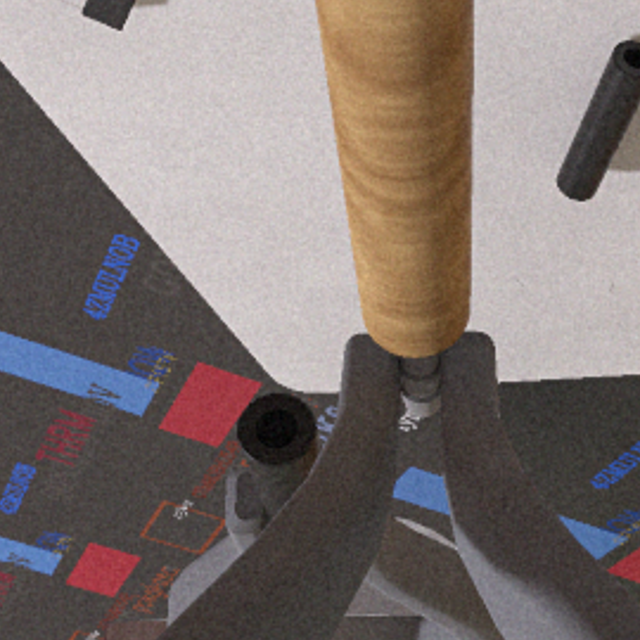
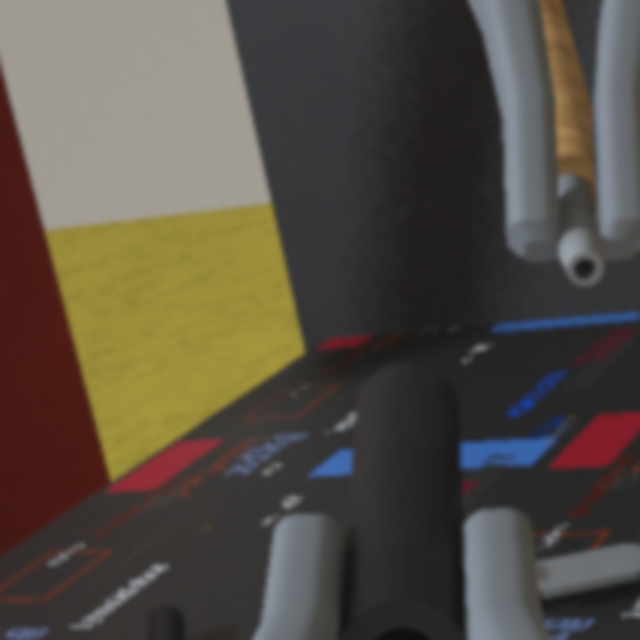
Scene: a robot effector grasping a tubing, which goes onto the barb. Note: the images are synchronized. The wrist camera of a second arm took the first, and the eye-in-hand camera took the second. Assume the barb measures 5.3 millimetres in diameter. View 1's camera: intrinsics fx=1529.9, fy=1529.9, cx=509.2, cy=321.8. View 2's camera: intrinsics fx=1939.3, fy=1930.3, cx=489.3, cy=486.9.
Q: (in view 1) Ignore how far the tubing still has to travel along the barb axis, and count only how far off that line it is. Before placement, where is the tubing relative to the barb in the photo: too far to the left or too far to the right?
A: It's too far to the left.
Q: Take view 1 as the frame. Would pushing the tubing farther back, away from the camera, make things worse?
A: Yes
